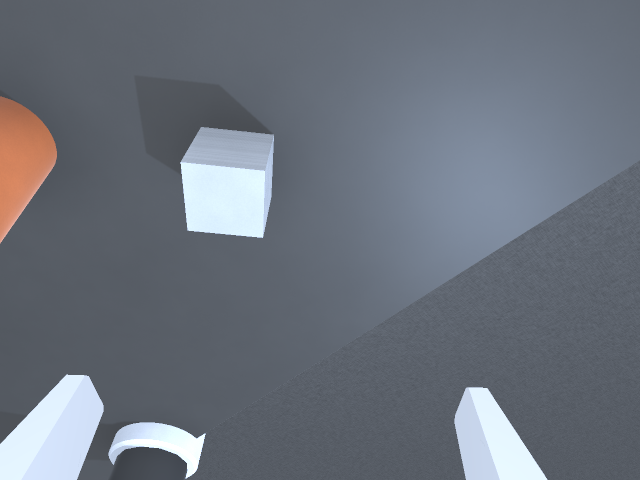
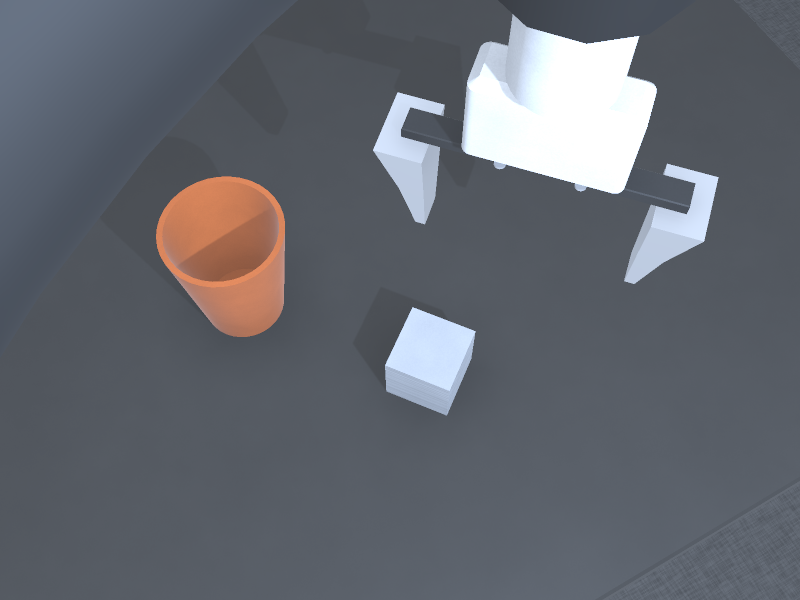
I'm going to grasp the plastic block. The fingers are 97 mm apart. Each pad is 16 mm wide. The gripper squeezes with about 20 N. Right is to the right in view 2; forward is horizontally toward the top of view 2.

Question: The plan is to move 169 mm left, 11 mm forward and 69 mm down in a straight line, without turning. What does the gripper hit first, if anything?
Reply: Nothing
